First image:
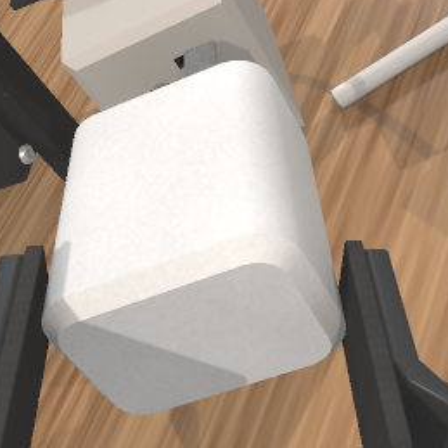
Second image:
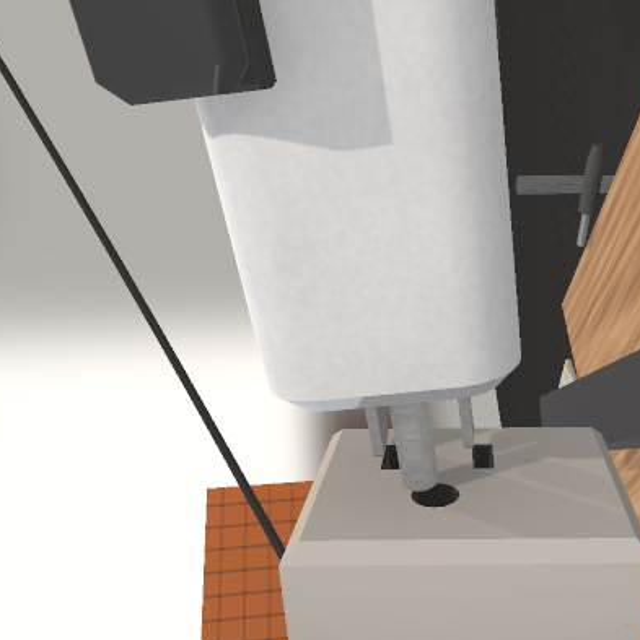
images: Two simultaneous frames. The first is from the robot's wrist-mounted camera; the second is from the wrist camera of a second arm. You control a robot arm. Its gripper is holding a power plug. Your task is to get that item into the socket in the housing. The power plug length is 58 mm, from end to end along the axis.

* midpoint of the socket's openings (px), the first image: [185, 87]
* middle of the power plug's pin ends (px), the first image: [190, 80]
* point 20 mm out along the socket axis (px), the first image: [197, 160]
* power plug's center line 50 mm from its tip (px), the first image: [195, 294]
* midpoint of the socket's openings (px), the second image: [437, 473]
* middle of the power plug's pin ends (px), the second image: [423, 460]
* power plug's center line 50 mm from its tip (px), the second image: [361, 58]
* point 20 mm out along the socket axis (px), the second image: [433, 331]
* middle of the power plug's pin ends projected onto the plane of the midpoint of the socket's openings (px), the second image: [423, 466]
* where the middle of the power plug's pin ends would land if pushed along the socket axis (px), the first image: [190, 77]
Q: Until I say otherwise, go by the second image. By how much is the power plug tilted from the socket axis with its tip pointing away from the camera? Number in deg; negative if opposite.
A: 4
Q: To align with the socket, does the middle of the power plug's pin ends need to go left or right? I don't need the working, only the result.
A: right
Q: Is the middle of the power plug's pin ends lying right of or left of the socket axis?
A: left
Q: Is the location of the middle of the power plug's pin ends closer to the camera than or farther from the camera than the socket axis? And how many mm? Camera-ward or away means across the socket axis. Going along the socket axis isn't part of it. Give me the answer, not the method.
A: farther, 2.2 mm
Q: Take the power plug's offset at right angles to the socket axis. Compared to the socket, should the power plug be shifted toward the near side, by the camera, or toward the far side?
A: Toward the near side, 2.2 mm.
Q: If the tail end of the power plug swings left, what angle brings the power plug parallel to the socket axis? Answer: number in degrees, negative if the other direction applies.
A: -6
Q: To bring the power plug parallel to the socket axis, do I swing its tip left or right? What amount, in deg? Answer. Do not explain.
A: left, 6°
